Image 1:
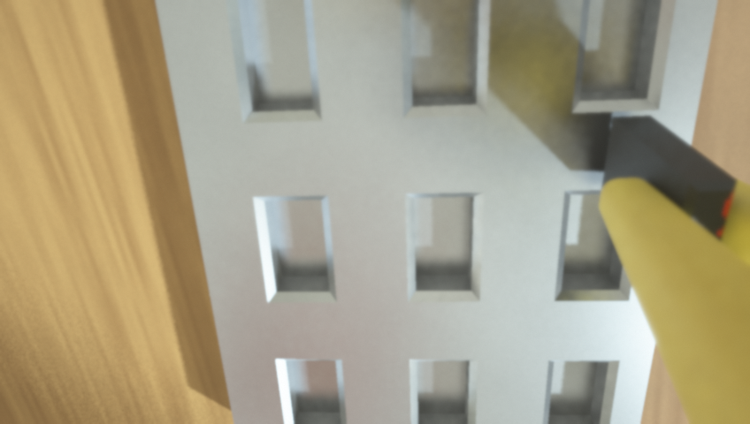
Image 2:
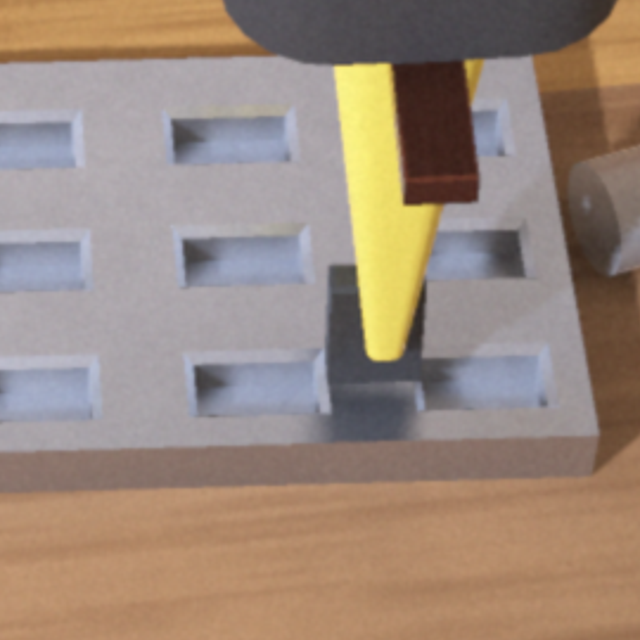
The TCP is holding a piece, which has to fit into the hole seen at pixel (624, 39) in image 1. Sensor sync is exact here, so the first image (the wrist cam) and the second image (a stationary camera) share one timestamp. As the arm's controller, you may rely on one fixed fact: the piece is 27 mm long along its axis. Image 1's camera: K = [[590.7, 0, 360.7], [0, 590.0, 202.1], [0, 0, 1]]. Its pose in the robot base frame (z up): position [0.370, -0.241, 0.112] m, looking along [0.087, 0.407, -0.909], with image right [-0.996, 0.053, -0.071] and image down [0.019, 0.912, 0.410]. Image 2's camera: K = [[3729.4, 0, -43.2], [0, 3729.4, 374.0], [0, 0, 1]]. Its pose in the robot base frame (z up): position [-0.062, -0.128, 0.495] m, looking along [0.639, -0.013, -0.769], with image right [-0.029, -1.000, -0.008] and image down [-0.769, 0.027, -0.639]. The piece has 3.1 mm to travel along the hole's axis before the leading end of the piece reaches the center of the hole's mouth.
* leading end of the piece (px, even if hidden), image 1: (621, 157)
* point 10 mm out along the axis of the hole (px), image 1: (647, 50)
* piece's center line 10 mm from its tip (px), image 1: (647, 182)
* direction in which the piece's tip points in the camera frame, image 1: [0.00, -0.45, 0.89]
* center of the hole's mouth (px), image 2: (483, 376)
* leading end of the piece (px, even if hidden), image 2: (372, 371)
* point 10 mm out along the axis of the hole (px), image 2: (489, 337)
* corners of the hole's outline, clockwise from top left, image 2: (418, 352), (540, 349), (548, 400), (425, 403)
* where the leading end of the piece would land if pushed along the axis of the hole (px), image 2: (370, 383)
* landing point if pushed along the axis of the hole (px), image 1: (615, 151)
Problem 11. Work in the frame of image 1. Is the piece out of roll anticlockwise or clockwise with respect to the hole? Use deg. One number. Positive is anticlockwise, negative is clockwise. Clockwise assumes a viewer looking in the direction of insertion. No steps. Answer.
-0.9
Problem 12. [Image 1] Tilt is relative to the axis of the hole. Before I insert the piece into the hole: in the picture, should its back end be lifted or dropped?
Lifted
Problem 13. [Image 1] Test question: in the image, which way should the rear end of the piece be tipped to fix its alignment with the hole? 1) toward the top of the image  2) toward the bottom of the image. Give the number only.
1
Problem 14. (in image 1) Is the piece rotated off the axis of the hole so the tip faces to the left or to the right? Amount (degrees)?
left, 3.8°
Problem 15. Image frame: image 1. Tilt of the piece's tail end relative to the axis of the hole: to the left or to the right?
right
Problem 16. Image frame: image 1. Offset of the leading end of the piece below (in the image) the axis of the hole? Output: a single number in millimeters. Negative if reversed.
19.0
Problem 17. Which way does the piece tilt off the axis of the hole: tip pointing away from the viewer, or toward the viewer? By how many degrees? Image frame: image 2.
away, 4.2°
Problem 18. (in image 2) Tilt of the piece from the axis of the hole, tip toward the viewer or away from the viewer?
away
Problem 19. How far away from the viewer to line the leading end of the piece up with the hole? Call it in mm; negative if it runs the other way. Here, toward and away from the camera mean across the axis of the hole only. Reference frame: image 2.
5.0
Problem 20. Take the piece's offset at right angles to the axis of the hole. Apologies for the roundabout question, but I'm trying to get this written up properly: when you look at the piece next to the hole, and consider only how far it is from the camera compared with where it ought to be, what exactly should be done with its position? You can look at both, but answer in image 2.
Move it farther from the camera
